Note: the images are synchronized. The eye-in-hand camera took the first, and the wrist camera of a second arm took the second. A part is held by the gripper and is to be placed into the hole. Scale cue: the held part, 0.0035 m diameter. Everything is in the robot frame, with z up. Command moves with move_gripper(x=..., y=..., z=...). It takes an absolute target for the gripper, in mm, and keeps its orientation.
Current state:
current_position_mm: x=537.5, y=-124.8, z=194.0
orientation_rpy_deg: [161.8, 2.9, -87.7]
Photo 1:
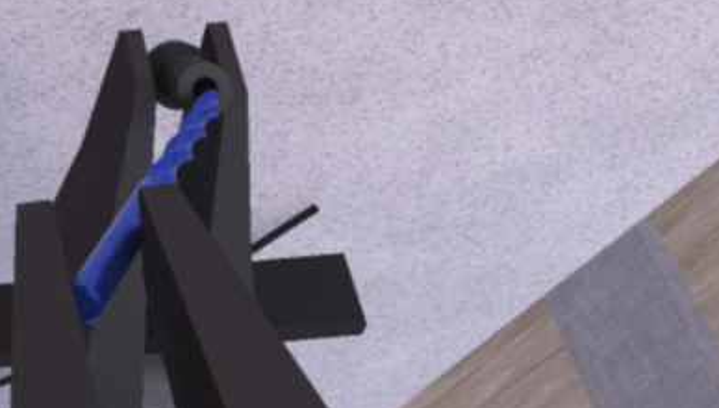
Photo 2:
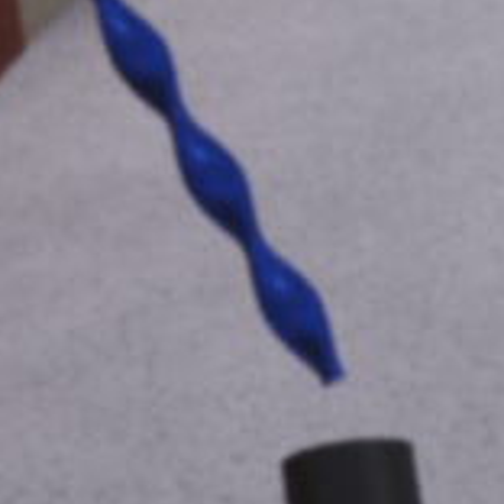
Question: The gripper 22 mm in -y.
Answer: move_gripper(x=537.5, y=-146.8, z=194.0)
